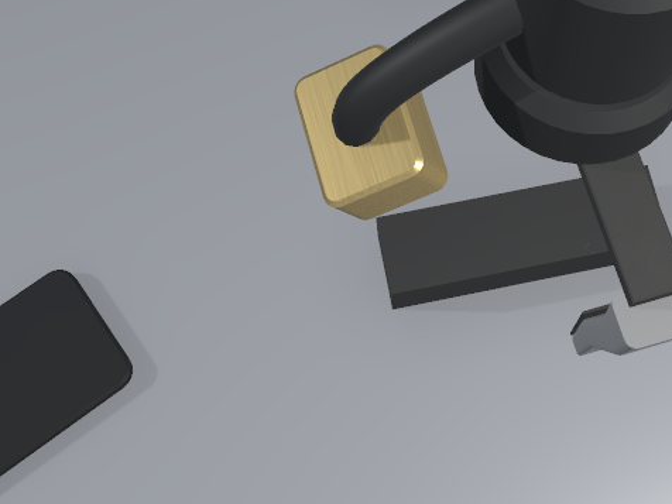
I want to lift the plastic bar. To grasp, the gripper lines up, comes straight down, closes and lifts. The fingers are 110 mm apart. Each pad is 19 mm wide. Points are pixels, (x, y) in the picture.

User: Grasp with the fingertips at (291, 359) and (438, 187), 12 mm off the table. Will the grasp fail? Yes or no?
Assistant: Yes
